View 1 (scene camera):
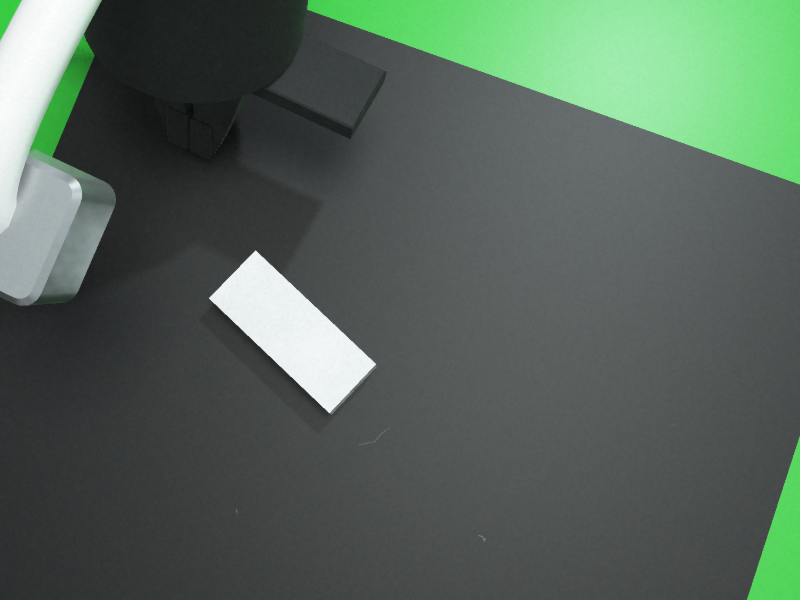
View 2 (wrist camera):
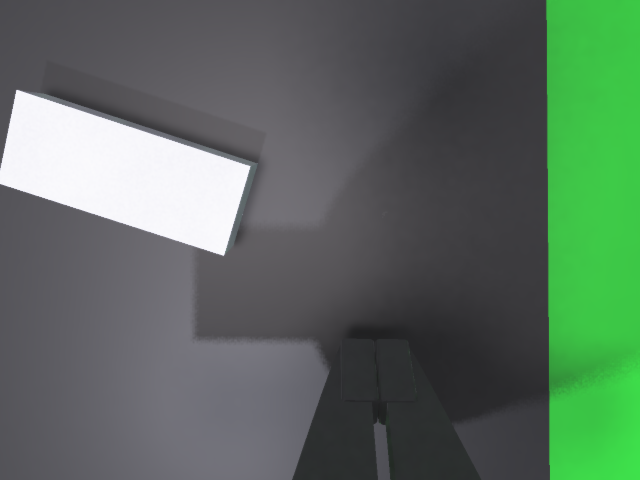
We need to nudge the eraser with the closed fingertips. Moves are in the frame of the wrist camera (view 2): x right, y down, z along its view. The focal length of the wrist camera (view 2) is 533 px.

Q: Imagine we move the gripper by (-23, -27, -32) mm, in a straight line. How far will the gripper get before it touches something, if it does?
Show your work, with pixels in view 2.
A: Path of the gripper's tip: (373, 351) to (269, 245)
Height above the table: 8 mm to 34 mm
Nothing is in the way.
Answer: All the way
